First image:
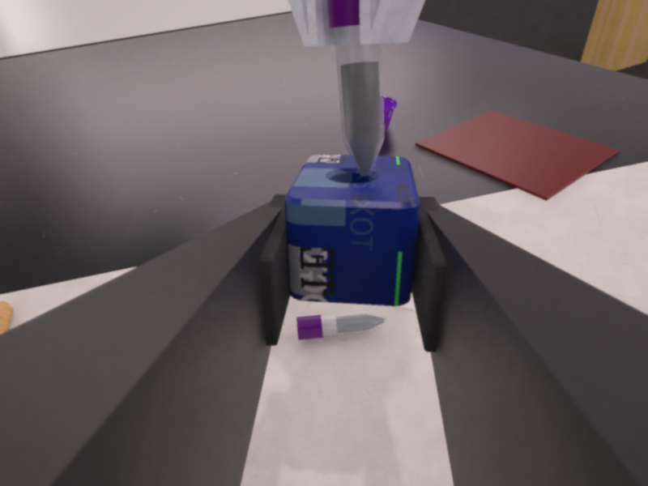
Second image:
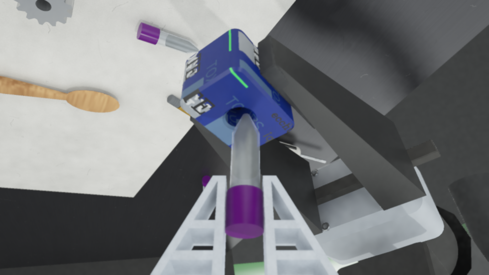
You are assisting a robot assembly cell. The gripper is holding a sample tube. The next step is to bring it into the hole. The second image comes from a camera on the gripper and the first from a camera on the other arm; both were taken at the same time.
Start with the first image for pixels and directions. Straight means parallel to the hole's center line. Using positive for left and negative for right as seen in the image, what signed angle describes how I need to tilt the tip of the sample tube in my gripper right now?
5°
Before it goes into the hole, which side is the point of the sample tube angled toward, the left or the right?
It's angled toward the right.
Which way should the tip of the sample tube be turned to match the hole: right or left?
Left
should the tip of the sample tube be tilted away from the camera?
no
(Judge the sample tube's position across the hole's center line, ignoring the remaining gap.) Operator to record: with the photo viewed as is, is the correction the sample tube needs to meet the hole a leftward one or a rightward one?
Leftward
